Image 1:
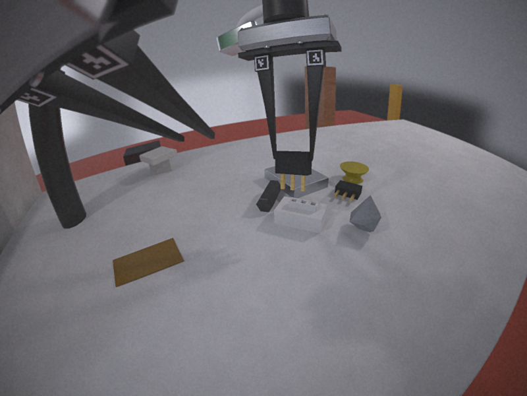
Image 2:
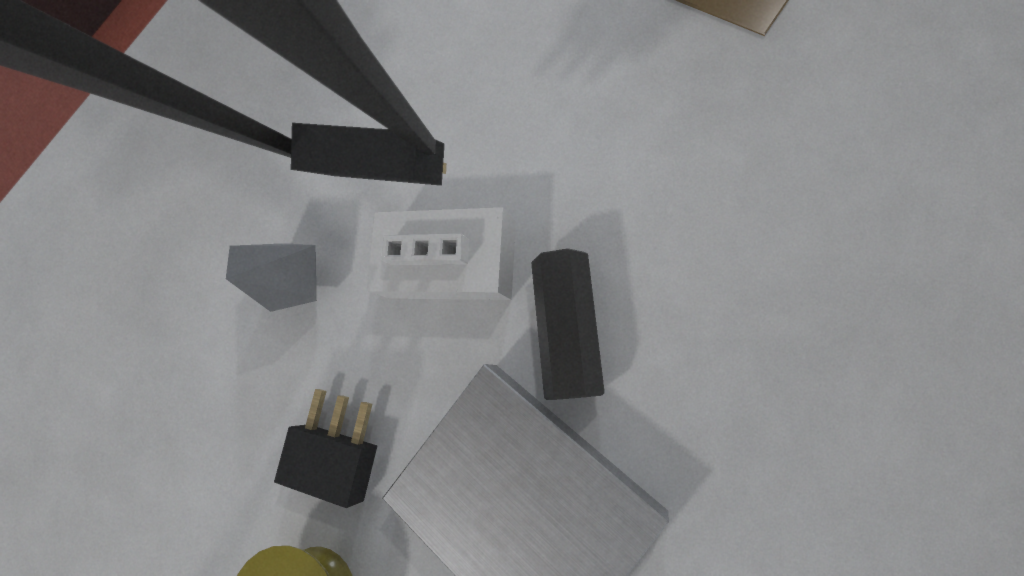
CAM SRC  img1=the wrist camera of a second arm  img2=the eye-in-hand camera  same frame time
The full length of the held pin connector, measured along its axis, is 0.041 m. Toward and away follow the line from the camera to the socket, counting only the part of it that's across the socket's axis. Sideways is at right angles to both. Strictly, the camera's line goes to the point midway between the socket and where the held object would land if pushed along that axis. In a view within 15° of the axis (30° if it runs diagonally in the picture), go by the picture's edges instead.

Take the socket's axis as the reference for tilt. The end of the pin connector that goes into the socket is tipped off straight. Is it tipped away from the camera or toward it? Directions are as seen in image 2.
away

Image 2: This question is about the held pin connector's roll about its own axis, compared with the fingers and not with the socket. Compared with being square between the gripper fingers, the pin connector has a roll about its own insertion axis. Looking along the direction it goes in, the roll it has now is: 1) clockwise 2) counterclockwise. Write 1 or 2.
1

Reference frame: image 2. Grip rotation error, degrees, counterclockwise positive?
-6.2°

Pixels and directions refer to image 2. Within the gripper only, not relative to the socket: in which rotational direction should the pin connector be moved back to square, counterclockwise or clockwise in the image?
Counterclockwise

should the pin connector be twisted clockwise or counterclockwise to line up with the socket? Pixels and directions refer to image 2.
counterclockwise

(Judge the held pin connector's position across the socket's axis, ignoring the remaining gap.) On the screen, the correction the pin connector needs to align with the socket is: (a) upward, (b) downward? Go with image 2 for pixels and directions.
(b) downward

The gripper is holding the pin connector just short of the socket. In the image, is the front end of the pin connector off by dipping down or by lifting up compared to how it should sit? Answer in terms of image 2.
up

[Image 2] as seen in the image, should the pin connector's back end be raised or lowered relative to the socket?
it should be raised.
